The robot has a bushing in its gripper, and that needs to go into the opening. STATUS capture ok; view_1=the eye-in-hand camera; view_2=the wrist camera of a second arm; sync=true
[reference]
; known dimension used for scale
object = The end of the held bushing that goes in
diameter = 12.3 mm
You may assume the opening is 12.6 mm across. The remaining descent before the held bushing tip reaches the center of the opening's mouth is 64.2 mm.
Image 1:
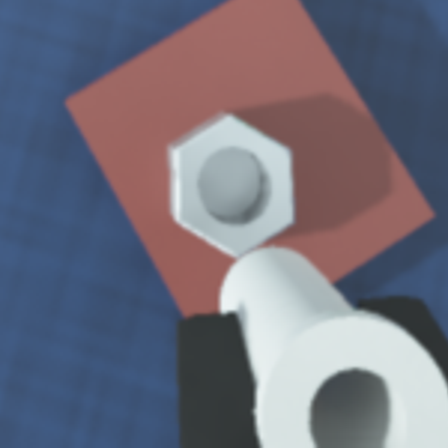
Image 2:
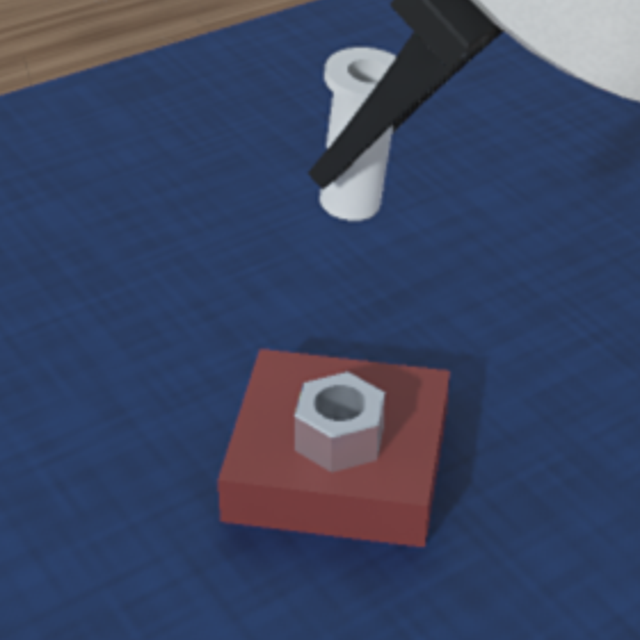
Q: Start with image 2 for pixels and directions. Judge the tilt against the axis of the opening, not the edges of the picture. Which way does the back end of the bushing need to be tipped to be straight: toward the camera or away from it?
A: The back end needs to be tipped away from the camera.

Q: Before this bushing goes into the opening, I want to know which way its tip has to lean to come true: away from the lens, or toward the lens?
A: Toward the lens

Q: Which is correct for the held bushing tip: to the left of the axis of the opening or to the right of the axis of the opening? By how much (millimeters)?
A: right, 1.6 mm

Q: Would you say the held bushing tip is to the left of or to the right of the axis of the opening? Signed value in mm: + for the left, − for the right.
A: -1.6

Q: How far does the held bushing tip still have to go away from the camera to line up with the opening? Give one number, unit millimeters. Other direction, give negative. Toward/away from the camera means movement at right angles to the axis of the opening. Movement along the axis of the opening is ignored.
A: 7.7

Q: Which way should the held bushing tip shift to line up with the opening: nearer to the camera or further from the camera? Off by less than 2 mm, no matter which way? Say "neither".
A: further

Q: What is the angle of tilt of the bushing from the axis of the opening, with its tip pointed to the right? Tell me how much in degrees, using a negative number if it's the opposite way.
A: -6

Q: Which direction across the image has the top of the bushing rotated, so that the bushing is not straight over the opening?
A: Right
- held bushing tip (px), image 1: (275, 304)
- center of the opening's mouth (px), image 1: (234, 185)
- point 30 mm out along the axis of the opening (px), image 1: (264, 208)
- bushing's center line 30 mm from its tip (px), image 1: (353, 415)
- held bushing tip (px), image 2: (350, 201)
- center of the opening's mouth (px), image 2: (340, 402)
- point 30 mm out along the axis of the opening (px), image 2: (341, 305)
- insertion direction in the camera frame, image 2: [-0.03, 0.77, 0.64]
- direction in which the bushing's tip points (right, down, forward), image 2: [-0.14, 0.74, 0.66]
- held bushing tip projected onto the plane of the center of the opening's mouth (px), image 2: (346, 425)
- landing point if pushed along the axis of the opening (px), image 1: (206, 224)

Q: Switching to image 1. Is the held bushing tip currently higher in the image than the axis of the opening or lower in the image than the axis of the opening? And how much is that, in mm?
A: lower, 6.1 mm

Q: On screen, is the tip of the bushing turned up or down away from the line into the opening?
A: up

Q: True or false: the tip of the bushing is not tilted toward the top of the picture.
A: False
